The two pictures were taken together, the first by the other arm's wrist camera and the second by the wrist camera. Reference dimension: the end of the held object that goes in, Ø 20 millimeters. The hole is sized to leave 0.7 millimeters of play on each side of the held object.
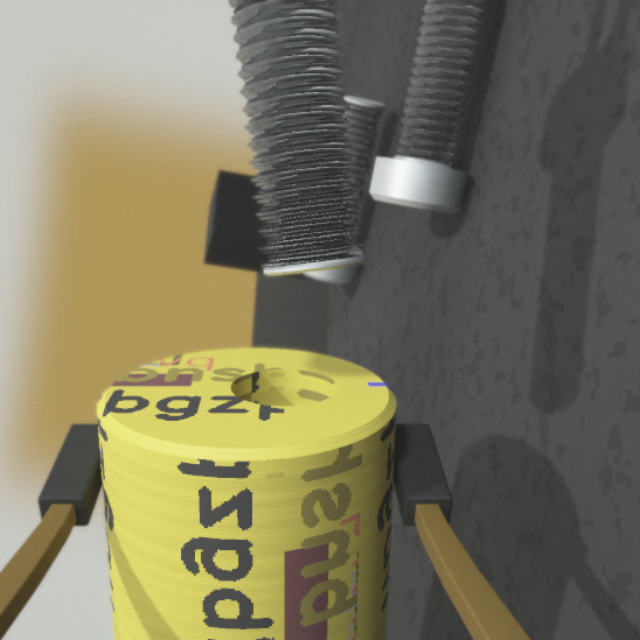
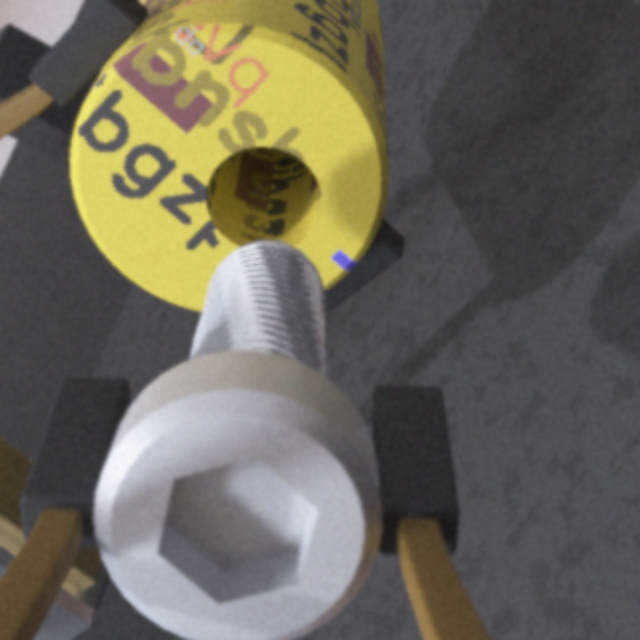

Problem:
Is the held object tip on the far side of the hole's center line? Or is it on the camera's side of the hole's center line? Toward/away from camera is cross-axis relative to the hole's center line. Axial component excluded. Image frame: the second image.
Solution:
Far side
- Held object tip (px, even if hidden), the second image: (267, 295)
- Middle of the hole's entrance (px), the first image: (284, 386)
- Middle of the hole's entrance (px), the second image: (263, 200)
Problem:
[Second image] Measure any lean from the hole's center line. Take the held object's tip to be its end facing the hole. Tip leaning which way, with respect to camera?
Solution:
Away from the camera.
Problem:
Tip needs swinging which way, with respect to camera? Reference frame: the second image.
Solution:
Toward the camera.
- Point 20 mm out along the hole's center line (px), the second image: (255, 251)
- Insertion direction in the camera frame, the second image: [0.03, -0.49, 0.87]
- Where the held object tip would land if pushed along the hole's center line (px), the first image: (313, 391)
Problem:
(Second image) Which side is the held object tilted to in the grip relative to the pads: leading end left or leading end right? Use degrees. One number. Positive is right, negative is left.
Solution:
0
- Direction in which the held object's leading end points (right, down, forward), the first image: [0.12, 0.99, 0.11]
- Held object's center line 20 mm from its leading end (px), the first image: (302, 161)
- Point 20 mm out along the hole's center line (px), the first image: (284, 288)
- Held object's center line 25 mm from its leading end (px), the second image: (261, 345)
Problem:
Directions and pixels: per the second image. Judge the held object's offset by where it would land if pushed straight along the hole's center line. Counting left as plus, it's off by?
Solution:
-3 mm
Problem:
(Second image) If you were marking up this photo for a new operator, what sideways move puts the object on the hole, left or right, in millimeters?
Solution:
Left, 3 mm
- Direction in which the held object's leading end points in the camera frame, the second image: [0.00, -0.30, 0.96]
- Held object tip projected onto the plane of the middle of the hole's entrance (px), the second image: (276, 230)
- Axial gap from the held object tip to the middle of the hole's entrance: 24 mm
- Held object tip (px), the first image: (315, 269)
